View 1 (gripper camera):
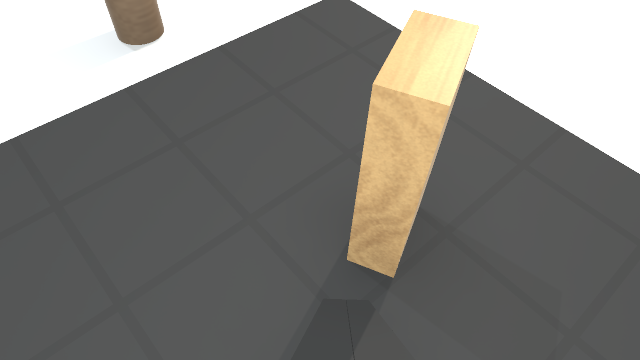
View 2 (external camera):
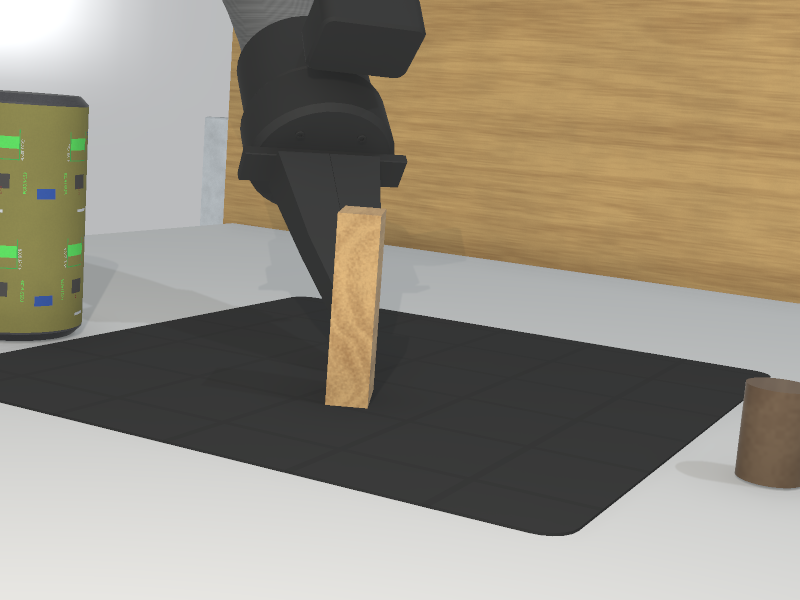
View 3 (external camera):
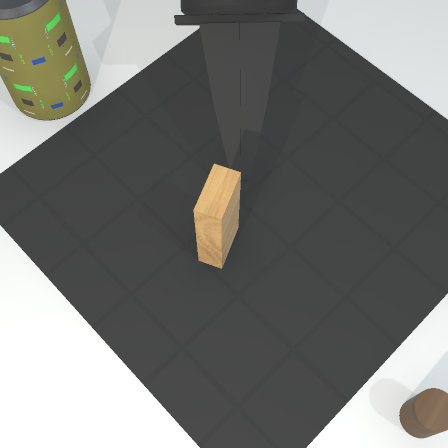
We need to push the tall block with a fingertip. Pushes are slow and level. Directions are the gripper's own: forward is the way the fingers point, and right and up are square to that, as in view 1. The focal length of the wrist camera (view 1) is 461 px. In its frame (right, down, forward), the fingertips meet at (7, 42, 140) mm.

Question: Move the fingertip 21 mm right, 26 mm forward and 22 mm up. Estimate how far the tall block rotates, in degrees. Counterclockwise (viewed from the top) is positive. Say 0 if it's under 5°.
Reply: 25
